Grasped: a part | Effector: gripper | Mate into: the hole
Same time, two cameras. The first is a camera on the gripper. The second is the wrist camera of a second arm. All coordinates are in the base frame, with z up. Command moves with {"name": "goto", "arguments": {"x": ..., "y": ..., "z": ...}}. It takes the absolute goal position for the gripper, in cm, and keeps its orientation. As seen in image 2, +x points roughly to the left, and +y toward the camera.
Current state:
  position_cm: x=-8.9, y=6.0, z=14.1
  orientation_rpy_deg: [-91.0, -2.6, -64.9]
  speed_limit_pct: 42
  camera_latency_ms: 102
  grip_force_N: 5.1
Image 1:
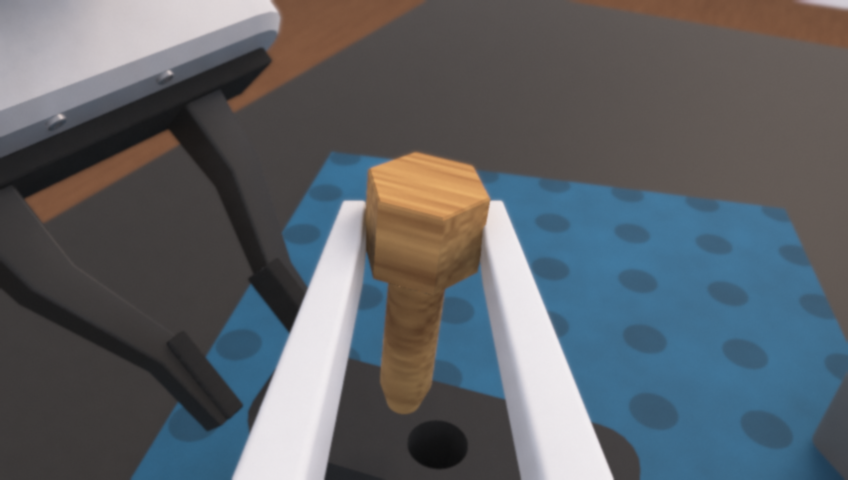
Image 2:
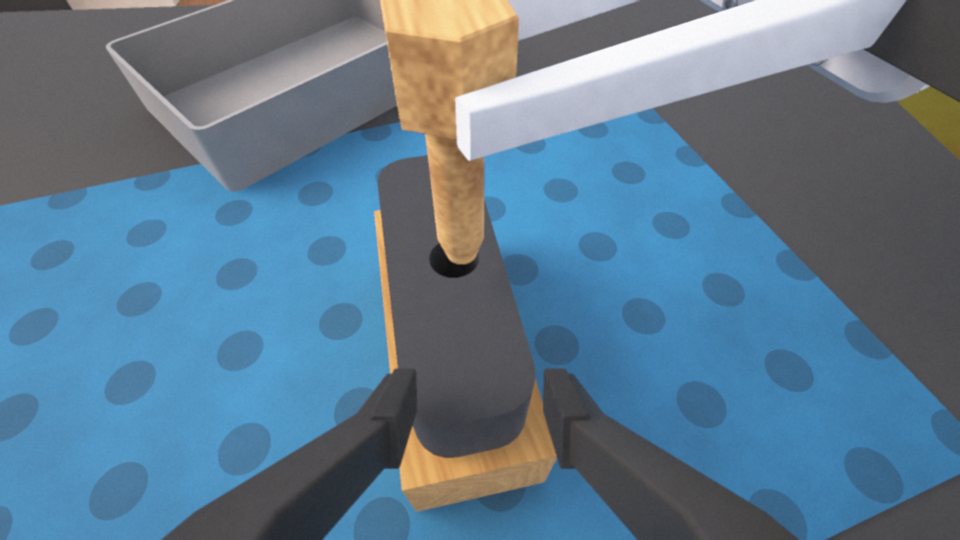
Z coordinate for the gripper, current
14.1

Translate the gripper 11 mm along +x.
{"name": "goto", "arguments": {"x": -7.8, "y": 6.0, "z": 14.1}}
